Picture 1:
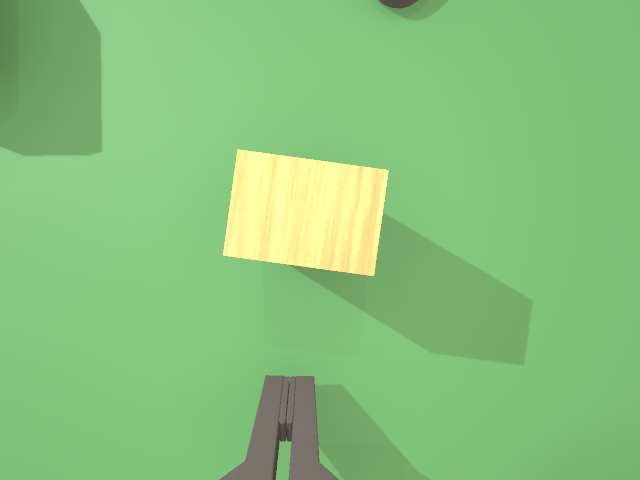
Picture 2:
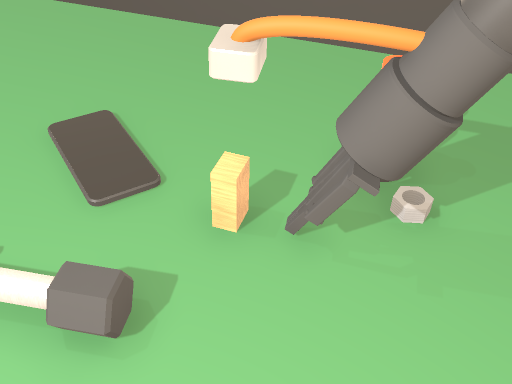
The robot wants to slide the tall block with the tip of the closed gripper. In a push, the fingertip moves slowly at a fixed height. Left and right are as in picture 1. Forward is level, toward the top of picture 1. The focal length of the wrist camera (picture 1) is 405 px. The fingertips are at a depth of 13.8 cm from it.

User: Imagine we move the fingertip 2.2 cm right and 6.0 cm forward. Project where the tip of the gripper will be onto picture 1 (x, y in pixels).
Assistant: (353, 210)

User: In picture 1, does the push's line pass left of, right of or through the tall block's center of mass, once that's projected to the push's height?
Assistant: Right of it

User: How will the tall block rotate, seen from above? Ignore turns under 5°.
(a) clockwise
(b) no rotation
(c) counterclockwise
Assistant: c
